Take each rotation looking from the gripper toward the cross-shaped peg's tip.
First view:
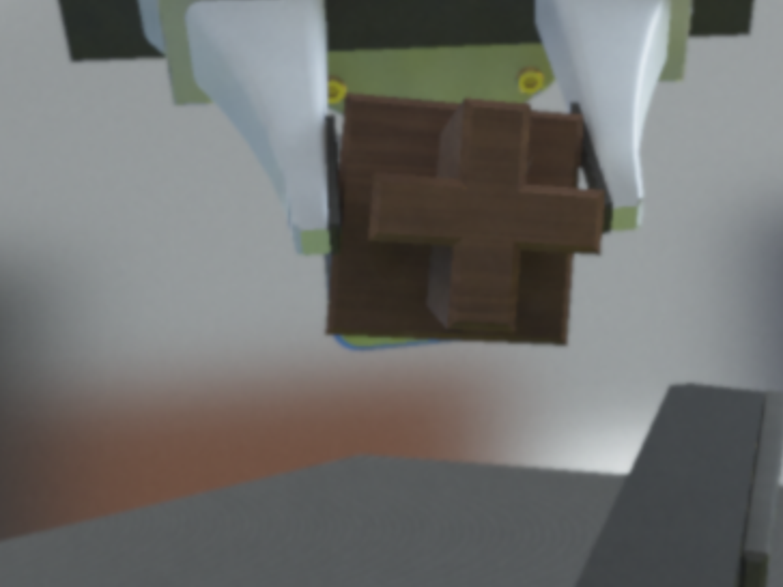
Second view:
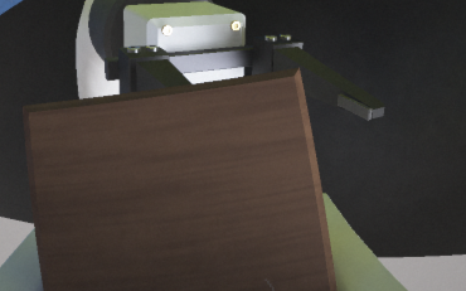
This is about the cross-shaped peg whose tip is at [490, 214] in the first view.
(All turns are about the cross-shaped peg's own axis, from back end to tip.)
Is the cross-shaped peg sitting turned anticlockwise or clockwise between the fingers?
Anticlockwise
